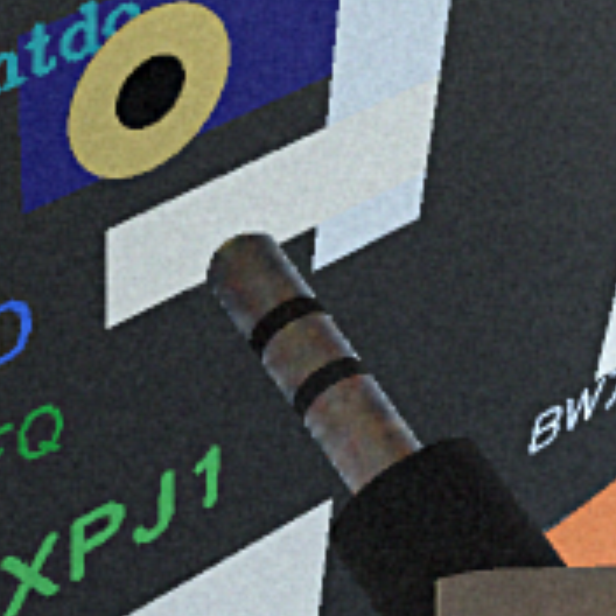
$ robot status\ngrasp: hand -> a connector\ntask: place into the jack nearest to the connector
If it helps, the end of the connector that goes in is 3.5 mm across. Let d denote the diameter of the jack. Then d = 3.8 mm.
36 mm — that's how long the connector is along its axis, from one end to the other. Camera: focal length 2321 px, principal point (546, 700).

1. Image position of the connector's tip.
(234, 252)

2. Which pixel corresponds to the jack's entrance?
(149, 91)

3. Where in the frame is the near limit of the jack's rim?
(129, 72)

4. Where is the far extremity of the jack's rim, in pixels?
(169, 110)

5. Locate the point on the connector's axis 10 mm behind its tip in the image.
(356, 425)

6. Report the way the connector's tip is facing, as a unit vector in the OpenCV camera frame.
[-0.55, -0.79, 0.28]

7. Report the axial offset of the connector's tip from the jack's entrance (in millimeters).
8 mm

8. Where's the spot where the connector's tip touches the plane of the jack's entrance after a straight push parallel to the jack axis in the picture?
(123, 152)

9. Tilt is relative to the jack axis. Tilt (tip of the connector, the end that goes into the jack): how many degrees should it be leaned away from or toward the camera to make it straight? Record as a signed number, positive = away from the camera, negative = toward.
3.4°

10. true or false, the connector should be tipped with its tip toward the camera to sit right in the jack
false

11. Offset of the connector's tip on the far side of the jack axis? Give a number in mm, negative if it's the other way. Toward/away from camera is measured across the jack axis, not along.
1

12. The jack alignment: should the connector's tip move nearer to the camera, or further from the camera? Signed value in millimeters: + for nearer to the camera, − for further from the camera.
1

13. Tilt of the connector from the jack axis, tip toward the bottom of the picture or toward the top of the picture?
up
